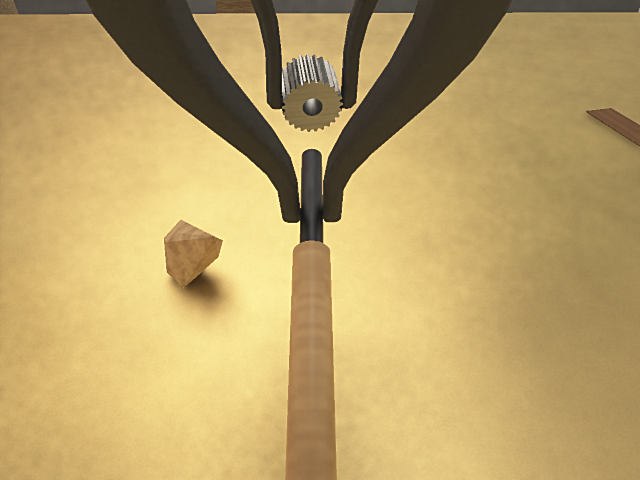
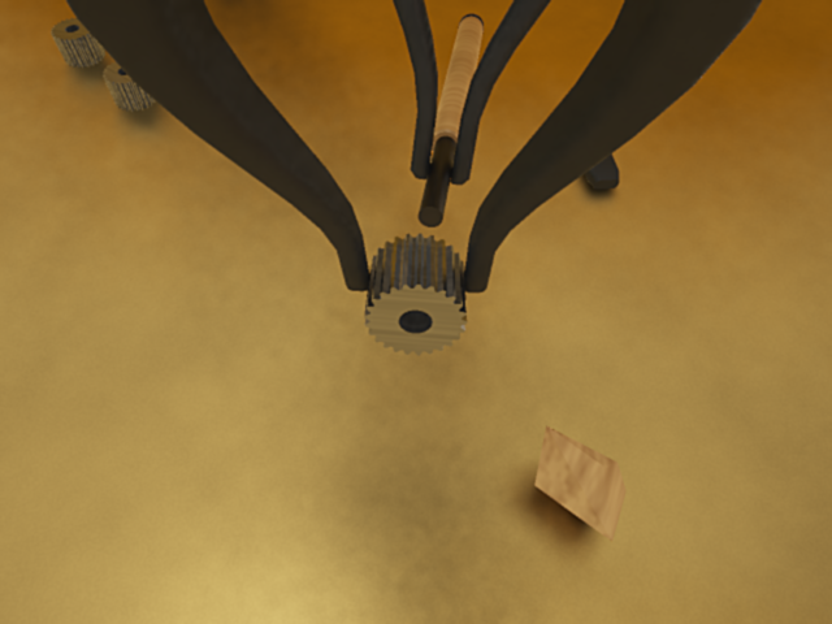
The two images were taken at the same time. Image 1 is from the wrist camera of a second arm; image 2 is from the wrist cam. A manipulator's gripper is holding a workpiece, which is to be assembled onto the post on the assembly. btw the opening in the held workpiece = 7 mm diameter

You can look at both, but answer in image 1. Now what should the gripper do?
Swing the workpiece's back end 7 degrees to the right, pivoting on its leading end. Move the workpiece 1.7 mm further from the camera. Then slide it straight on.
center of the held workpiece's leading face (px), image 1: [312, 107]
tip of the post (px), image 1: [311, 156]
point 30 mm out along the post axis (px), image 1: [311, 98]
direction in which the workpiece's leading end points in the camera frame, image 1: [0.13, 0.78, -0.61]
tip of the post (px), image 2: [430, 217]
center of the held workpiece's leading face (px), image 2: [417, 270]
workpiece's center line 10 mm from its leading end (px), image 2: [416, 302]
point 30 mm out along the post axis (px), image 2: [413, 298]
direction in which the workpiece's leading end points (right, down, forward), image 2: [0.03, -0.71, 0.70]
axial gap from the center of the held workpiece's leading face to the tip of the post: 22.7 mm
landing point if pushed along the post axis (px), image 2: [430, 211]
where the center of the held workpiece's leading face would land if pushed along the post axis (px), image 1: [312, 152]
